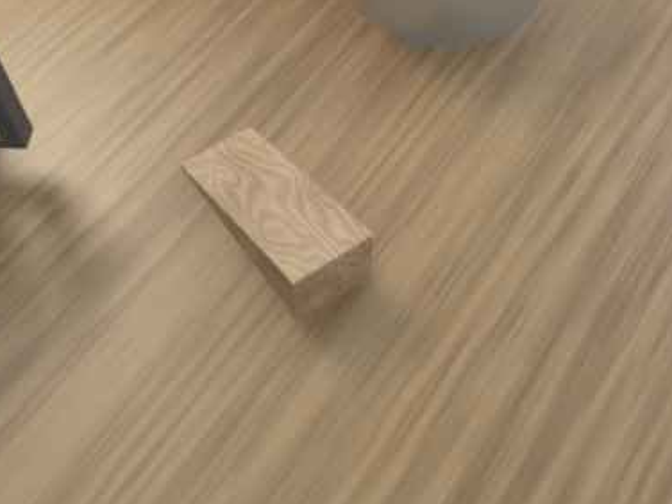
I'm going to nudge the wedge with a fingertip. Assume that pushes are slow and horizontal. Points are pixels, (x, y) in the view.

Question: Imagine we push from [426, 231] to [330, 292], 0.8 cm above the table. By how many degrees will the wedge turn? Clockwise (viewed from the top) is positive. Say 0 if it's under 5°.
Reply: 23
